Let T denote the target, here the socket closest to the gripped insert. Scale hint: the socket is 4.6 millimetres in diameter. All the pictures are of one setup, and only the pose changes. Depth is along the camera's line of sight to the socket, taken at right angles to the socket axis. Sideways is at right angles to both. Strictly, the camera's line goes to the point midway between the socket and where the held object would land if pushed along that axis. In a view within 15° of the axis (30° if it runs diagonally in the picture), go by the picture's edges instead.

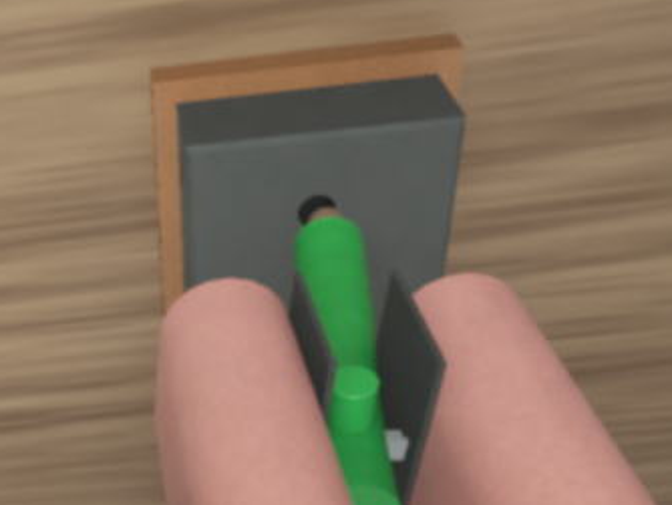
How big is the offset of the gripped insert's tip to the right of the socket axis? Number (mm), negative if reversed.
0.6

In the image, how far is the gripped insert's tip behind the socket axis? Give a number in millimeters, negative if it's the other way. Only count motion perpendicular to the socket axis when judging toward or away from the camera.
-1.1
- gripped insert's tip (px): [326, 221]
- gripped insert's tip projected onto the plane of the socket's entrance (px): [318, 202]
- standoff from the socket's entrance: 4.7 mm

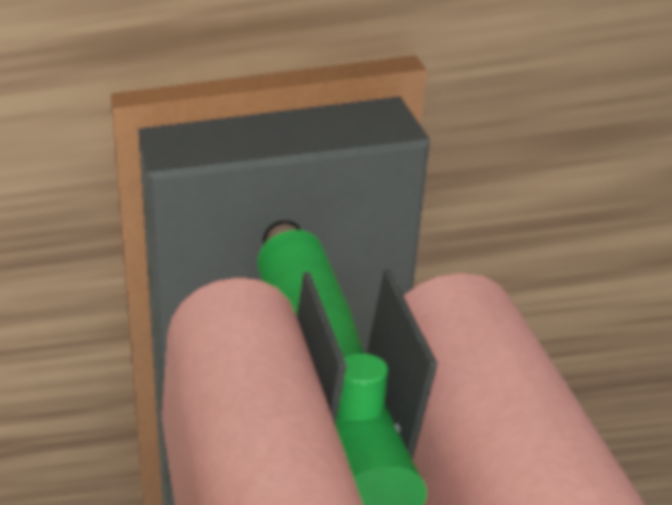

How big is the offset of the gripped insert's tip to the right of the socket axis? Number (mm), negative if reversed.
0.0

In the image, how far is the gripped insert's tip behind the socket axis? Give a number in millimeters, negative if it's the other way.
0.0
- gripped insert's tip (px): [282, 239]
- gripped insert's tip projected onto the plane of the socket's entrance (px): [282, 237]
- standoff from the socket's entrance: 0.4 mm

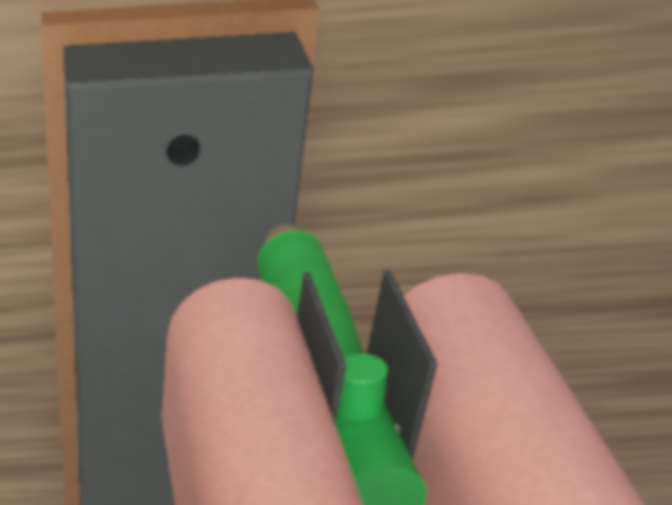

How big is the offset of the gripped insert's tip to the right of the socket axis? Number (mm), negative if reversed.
8.8
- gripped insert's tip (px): [282, 239]
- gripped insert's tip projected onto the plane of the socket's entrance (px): [253, 150]
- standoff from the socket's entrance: 22.7 mm

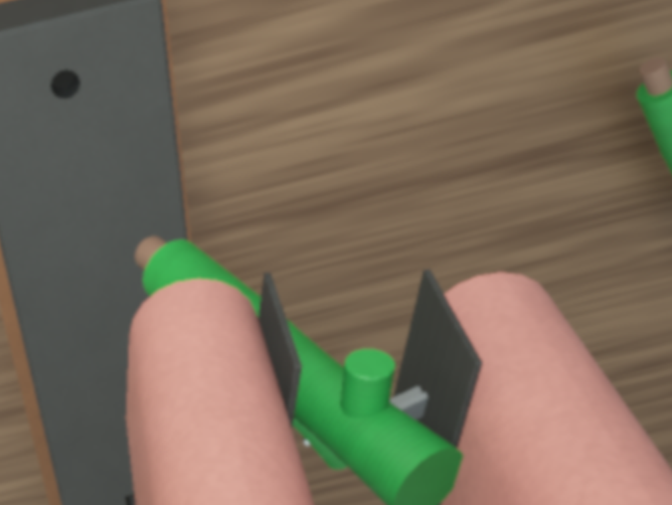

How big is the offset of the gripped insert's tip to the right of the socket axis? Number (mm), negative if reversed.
2.0

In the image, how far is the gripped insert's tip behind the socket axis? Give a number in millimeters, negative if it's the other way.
0.9
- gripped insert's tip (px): [149, 251]
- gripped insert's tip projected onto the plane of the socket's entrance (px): [79, 84]
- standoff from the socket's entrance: 52.5 mm

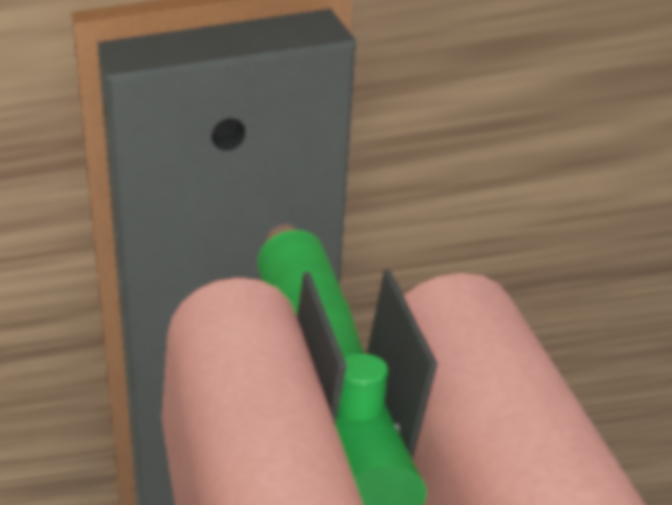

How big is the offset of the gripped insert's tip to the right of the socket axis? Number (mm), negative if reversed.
0.8

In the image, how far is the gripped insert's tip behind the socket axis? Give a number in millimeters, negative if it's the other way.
4.3
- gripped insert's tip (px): [282, 239]
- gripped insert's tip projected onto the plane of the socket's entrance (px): [246, 158]
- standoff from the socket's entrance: 22.4 mm

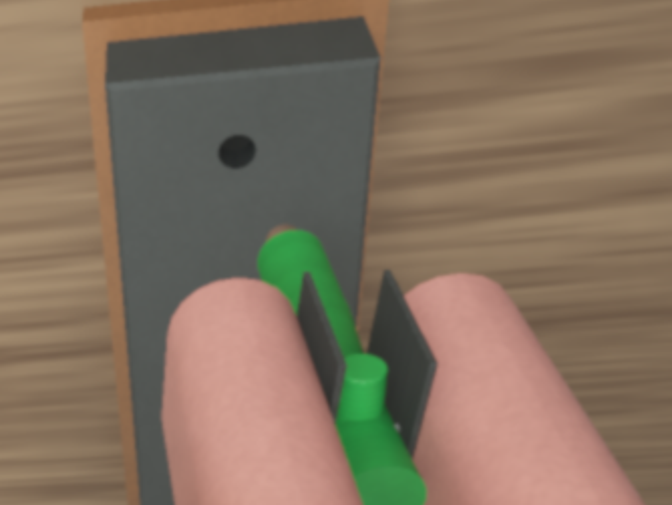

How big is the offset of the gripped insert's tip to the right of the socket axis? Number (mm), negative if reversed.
3.6

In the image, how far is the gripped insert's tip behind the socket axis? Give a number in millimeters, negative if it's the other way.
6.7
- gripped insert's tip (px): [282, 239]
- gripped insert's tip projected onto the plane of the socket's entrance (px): [274, 193]
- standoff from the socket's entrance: 11.0 mm

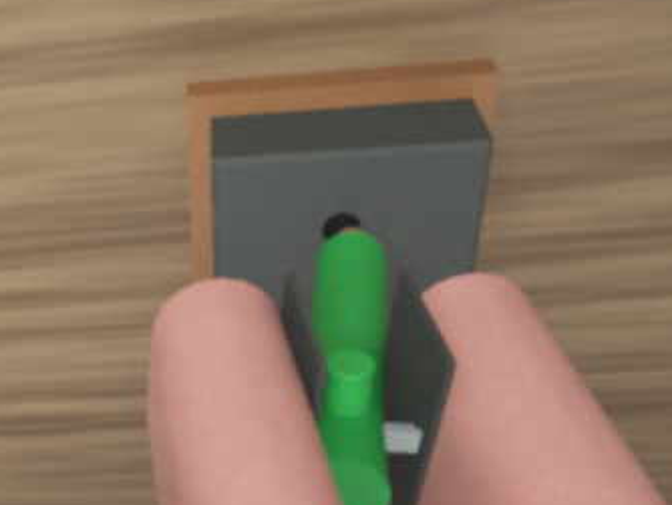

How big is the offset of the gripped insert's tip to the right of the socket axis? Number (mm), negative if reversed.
0.8

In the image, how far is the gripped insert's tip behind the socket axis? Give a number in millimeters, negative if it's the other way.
-0.7
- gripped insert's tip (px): [351, 241]
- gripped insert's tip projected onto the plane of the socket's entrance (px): [347, 222]
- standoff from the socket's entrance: 4.9 mm

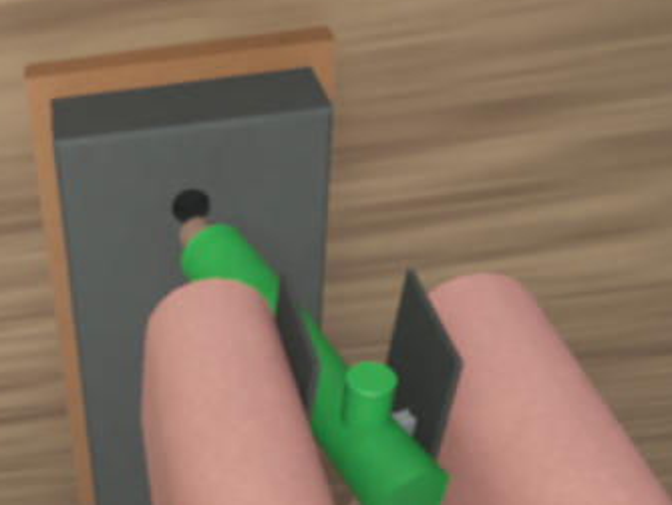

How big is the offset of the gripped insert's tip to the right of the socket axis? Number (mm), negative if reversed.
-0.3

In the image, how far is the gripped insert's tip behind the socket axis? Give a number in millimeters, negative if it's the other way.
1.0
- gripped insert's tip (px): [194, 231]
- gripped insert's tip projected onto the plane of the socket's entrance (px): [190, 214]
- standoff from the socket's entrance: 4.2 mm
